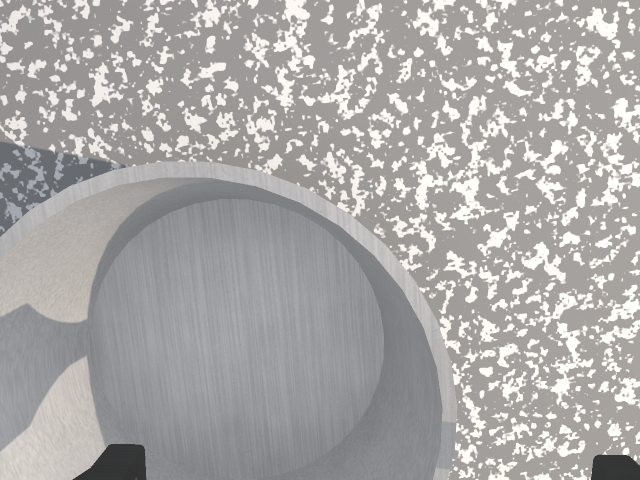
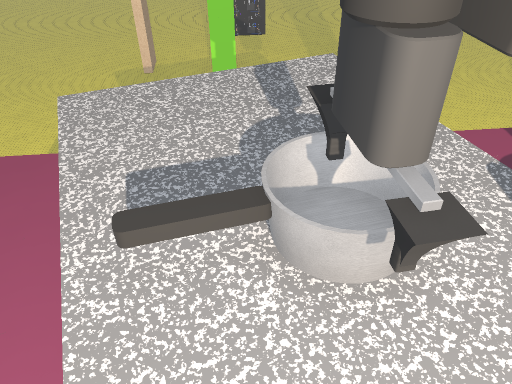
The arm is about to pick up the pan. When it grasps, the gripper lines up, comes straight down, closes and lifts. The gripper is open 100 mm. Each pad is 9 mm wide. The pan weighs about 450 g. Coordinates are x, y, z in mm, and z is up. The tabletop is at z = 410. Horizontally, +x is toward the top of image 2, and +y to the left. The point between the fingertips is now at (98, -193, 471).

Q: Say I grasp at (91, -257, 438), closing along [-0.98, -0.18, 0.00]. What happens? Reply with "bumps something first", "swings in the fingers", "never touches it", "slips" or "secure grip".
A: bumps something first
